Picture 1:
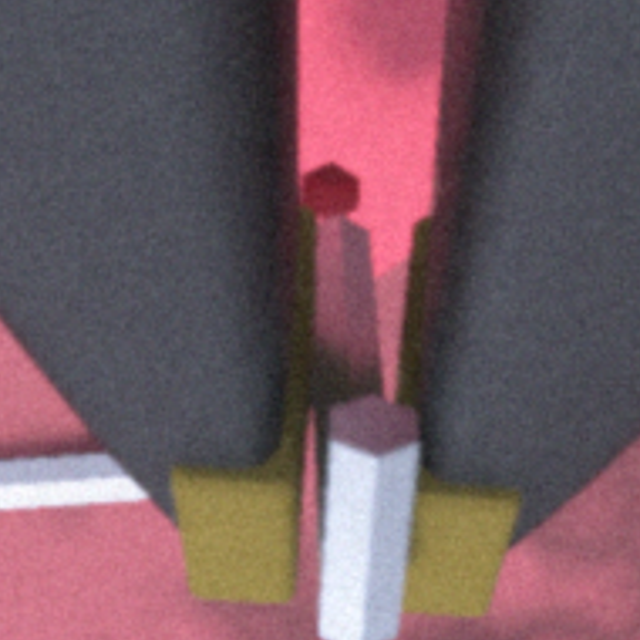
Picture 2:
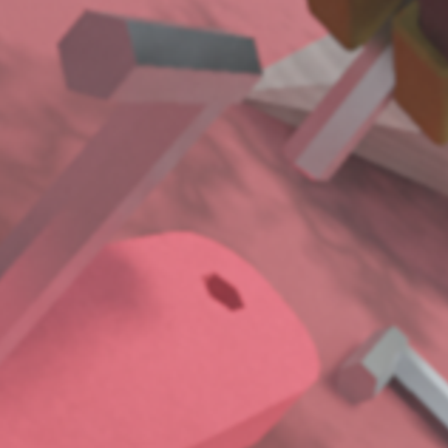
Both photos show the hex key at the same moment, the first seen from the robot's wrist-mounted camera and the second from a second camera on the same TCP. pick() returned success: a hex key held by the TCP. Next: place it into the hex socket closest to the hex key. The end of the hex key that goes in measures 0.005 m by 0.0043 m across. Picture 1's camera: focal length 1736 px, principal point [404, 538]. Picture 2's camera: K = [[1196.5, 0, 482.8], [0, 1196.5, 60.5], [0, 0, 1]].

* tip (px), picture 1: [337, 241]
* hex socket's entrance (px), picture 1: [330, 192]
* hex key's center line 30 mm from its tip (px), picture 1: [357, 545]
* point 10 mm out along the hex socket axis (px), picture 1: [324, 257]
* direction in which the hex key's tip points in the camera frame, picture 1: [-0.07, -0.69, 0.72]
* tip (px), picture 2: [303, 166]
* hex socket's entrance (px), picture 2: [223, 291]
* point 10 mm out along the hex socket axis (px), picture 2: [291, 217]
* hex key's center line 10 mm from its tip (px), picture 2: [373, 79]
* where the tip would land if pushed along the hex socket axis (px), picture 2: [190, 290]
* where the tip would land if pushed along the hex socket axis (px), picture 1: [346, 136]
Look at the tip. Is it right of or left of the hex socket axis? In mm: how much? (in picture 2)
left, 2.3 mm
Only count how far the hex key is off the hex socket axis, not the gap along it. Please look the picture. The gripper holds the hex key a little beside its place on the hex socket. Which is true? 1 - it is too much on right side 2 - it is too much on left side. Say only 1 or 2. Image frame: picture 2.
2
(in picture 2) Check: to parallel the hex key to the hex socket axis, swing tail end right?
yes
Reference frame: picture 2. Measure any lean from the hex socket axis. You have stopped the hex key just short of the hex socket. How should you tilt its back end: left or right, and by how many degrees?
Right, 3°
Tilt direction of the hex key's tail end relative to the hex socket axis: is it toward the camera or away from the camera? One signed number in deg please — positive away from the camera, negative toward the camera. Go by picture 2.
+6
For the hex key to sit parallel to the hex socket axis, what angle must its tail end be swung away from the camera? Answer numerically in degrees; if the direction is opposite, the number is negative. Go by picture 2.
-6
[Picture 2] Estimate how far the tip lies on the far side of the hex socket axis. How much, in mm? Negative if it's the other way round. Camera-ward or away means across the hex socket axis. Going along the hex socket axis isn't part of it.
-4.3
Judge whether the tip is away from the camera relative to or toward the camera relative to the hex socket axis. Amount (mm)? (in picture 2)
toward, 4.3 mm
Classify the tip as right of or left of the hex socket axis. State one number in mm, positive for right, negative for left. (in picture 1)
+0.8
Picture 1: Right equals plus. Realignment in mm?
-0.8 mm
